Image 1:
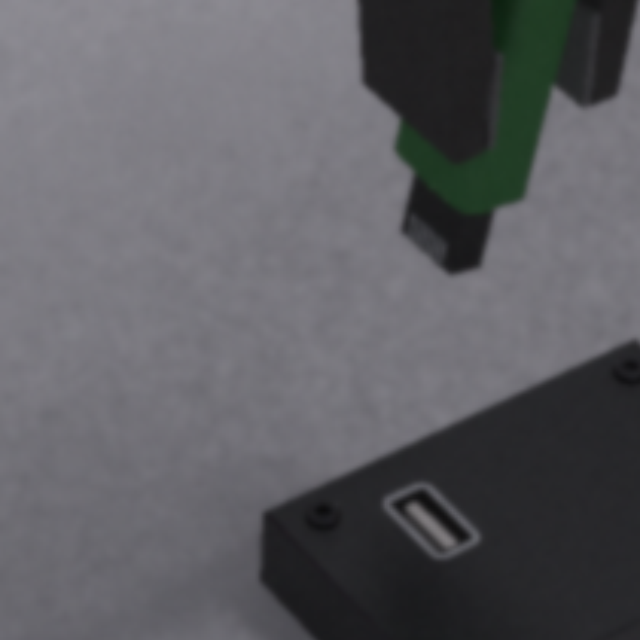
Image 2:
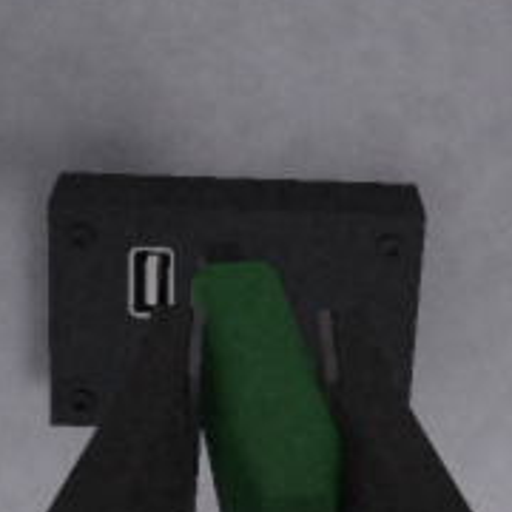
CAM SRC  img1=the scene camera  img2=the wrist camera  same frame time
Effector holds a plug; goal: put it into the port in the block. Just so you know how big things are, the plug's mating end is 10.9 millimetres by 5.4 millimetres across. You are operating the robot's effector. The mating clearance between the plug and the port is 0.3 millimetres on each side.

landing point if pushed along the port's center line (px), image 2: (225, 192)

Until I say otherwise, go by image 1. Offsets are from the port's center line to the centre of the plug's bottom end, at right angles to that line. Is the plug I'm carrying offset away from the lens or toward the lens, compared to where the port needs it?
It's offset away from the lens.

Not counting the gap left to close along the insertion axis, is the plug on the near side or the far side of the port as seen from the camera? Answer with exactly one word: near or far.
far
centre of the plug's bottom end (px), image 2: (220, 277)
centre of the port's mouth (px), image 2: (151, 282)
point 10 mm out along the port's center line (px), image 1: (436, 464)

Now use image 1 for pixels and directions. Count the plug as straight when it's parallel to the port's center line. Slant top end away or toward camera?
toward

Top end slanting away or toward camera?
away
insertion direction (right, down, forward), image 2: [-0.02, -0.28, 0.96]
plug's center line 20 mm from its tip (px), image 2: (242, 356)
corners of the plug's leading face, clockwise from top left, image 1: (397, 231), (431, 221), (483, 268), (449, 278)
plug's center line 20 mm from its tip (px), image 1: (472, 118)
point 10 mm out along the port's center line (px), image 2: (146, 313)

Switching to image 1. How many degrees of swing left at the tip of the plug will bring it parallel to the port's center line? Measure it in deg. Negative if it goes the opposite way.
-7.3
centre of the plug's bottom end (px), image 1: (440, 249)
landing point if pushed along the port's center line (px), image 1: (426, 412)
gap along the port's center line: 28.2 mm
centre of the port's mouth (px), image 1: (431, 520)
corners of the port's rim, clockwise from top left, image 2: (133, 250), (170, 251), (168, 314), (132, 312)

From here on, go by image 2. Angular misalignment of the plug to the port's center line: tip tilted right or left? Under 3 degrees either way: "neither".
left

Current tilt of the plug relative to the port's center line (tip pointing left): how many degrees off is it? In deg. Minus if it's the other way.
9.5
